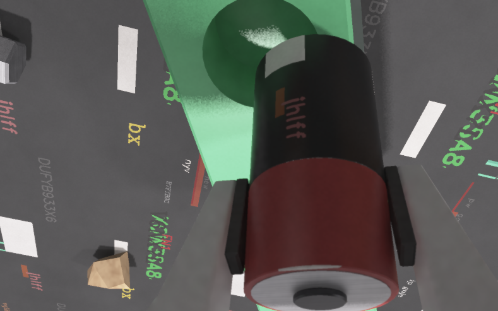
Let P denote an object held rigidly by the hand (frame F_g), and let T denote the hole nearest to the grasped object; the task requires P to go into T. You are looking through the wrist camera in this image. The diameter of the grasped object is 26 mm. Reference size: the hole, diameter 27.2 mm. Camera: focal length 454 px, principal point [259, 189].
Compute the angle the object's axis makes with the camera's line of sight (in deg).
46 degrees

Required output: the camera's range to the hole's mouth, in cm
10.8 cm

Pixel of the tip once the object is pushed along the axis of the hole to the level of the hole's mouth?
[312, 71]

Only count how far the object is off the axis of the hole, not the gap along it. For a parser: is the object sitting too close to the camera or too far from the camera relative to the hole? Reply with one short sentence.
It is too far from the camera.

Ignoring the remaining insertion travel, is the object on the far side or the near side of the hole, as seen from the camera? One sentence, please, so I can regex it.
It is on the far side.

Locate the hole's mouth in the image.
[261, 56]

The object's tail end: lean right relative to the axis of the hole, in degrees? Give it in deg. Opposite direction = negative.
+2

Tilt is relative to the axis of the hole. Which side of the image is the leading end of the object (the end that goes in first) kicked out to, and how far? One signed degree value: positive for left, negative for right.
2°

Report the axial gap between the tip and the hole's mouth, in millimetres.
3.9 mm

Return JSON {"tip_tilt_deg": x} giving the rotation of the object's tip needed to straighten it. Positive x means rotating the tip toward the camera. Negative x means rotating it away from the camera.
{"tip_tilt_deg": -18}

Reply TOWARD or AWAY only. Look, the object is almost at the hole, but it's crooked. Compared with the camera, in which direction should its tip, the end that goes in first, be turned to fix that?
AWAY

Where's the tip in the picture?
[312, 79]

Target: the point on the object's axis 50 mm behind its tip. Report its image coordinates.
[319, 295]

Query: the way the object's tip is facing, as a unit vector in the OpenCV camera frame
[0.04, -0.86, 0.51]
